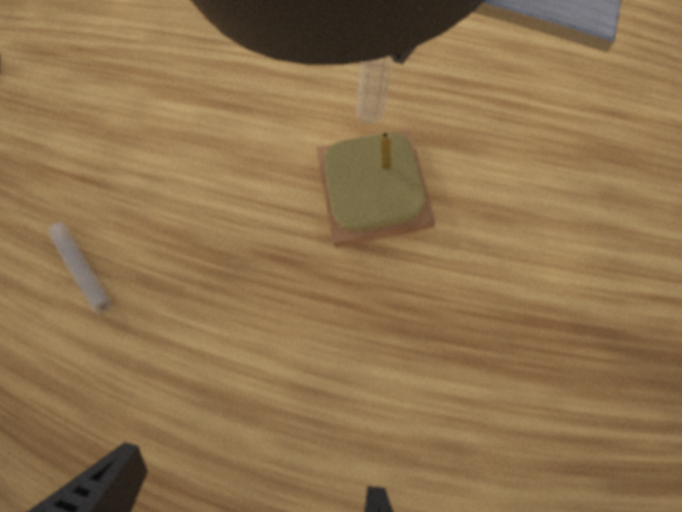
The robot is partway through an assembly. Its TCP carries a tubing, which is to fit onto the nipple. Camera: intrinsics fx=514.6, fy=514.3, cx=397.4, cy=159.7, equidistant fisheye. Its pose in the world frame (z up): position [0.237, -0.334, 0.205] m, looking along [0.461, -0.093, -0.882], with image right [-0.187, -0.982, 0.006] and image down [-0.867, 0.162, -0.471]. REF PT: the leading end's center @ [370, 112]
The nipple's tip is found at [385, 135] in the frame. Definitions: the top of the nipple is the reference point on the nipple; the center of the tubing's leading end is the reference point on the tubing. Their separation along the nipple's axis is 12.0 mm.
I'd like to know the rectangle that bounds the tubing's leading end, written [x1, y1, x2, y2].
[357, 101, 383, 123]
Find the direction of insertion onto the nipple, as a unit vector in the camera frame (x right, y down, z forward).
[-0.01, 0.47, 0.88]
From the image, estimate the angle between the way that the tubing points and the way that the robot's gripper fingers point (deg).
18.6
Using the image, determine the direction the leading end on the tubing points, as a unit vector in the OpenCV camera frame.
[-0.11, 0.46, 0.88]
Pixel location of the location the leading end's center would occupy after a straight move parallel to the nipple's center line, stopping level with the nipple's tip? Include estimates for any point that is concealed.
[371, 128]
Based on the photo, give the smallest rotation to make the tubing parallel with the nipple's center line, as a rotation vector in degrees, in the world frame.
[-6, 1, 0]
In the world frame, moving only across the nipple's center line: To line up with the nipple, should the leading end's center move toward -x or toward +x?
-x
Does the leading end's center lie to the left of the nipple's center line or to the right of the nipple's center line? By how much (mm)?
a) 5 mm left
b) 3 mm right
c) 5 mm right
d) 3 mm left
a
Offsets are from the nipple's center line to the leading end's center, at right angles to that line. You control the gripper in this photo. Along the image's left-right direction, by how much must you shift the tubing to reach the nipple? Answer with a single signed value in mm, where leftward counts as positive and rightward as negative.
-5 mm
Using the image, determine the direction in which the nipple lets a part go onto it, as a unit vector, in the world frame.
[0.00, 0.00, -1.00]
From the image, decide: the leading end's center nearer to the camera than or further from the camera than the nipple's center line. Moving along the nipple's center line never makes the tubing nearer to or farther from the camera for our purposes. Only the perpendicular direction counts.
further
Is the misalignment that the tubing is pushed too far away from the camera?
Yes
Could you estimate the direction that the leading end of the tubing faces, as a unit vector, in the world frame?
[0.02, 0.10, -0.99]
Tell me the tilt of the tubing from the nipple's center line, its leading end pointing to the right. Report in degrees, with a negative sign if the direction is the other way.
-6.2
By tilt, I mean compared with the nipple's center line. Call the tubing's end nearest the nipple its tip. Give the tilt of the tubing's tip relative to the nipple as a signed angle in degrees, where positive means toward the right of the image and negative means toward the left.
-6.2°
